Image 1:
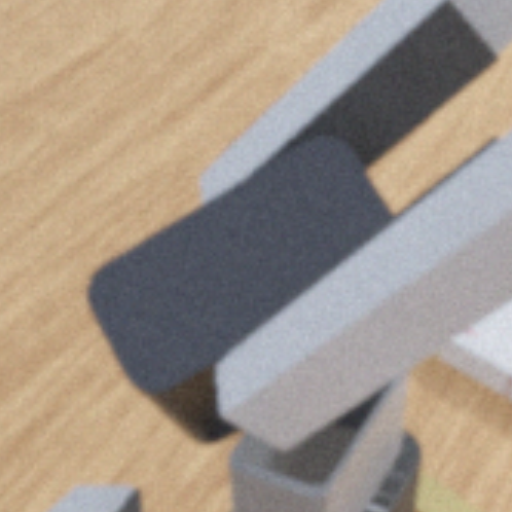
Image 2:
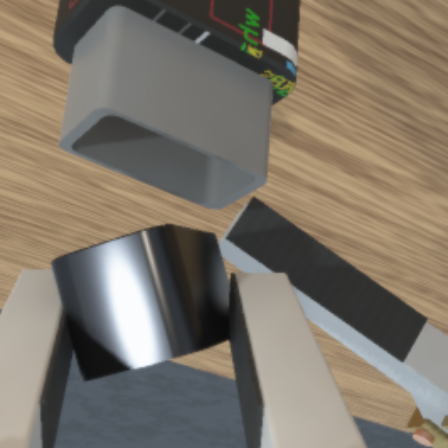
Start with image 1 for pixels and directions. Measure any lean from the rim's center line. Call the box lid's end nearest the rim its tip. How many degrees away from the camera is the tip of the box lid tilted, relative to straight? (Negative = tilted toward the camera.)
24°

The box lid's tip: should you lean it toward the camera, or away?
toward

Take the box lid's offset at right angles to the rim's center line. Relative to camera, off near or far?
Far

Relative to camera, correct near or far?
Near

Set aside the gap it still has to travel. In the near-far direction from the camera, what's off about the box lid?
It's too far from the camera.

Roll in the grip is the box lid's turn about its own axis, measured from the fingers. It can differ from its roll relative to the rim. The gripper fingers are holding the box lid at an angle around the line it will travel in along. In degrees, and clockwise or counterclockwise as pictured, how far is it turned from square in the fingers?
17 degrees, counterclockwise

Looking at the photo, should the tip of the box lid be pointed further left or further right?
It should be pointed further left.

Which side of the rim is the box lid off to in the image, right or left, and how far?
Left, 5.9 mm

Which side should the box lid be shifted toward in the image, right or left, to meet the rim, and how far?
Right, 5.9 mm

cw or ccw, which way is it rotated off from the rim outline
cw
